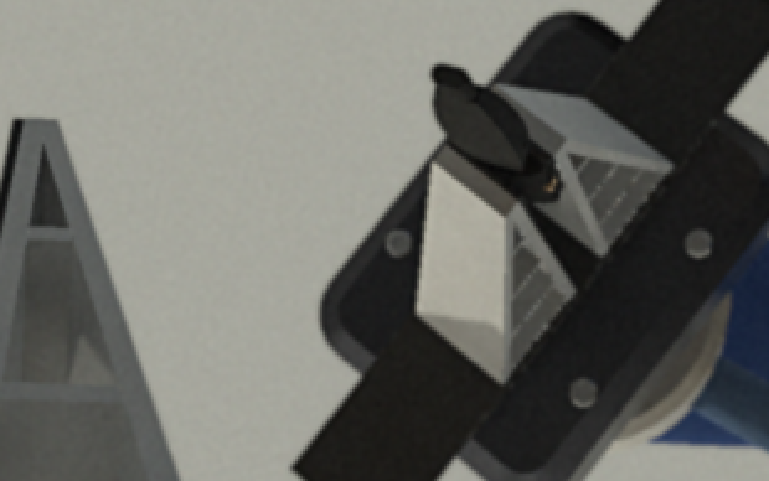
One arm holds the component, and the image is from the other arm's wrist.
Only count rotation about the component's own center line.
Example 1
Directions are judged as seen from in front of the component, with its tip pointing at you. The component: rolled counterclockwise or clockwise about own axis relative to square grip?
counterclockwise

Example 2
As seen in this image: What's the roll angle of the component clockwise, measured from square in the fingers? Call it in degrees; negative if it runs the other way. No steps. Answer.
-23

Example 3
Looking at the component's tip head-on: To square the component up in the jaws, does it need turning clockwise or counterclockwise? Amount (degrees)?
clockwise, 23°

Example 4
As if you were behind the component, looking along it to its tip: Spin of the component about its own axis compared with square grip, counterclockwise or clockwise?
clockwise

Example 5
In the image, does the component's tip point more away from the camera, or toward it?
toward
